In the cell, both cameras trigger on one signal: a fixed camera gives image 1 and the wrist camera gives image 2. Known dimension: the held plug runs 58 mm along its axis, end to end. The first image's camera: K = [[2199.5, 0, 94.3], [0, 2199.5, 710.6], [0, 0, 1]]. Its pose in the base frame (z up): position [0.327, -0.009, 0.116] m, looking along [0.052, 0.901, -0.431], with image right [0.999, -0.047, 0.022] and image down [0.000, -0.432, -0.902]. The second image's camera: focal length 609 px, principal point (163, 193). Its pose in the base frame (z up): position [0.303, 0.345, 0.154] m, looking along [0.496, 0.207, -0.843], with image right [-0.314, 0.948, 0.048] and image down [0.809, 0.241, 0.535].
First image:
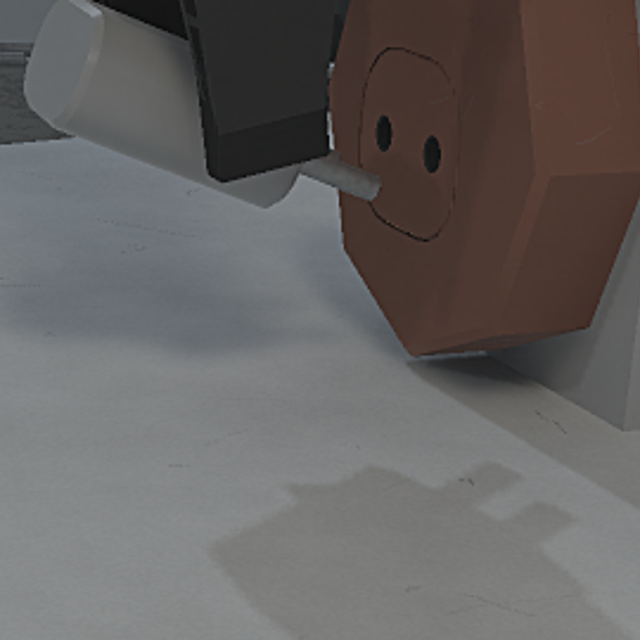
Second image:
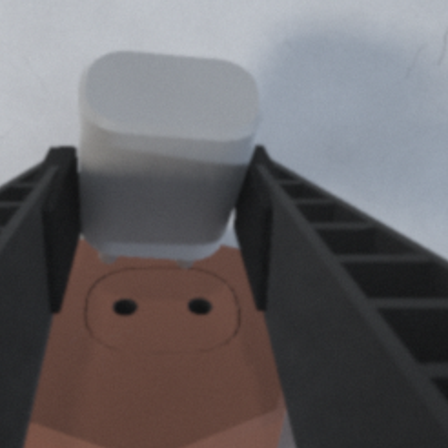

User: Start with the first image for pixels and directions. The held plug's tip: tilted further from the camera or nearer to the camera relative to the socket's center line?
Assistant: Further
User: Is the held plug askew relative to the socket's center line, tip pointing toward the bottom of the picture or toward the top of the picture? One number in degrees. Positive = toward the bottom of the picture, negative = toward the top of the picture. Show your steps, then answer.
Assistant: Tip at (355, 176)
50 mm back along its center line: (102, 75)
If it were straight, that would be at (85, 191)
The difference has a component of 114.1 px toward the top of the picture
At about 6.18 px/mm, that's 114.1 / 6.18 = 18.5 mm
Its tail end leans asin(18.5 / 50) = 22° that way, so its tip points toward the bottom of the picture
Answer: 22
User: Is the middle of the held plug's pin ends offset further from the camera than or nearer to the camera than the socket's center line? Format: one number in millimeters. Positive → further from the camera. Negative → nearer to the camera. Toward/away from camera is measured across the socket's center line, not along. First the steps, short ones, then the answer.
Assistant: The first image: tip at (355, 176), socket at (407, 143)
The second image: tip at (146, 259), socket at (162, 306)
Let g be the gap along the axis, d the offset away from the first image's camera, and s the offset downward in the first image
s ≈ 5.2 mm
In the first image it looks 9.0 mm out along the axis: 0.89 g + 0.45 d = 9.0
In the second image it looks -4.5 mm across the axis (right is positive): 0.96 d - 0.29 s = -4.5
Solving: g = 11.7 mm, d = -3.1 mm
Answer: -3.1
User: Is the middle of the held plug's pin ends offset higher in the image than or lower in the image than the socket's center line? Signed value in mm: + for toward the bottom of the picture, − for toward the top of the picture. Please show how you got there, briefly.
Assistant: Tip at (355, 176), socket at (407, 143)
Gap along the axis ≈ 11.7 mm
Pushed straight in, it lands at (415, 173)
Its miss has a component of 30.0 px toward the bottom of the picture
Scale that way ≈ 5.81 px/mm
Offset = 30.0 / 5.81 = 5.2 mm
Answer: 5.2
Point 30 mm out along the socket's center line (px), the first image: (251, 151)
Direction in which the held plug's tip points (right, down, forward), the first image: [0.89, 0.24, 0.40]
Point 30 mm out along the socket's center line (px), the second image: (166, 208)
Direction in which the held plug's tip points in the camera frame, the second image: [-0.10, 0.59, 0.80]
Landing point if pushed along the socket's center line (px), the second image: (145, 295)
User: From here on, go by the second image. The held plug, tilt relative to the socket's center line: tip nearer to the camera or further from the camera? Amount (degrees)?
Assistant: Further, 21°
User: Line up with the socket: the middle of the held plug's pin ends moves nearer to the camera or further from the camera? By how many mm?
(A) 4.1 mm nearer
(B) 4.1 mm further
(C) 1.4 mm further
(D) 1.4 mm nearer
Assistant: A
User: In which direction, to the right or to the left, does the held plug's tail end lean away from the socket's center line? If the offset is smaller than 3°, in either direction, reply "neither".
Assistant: Right
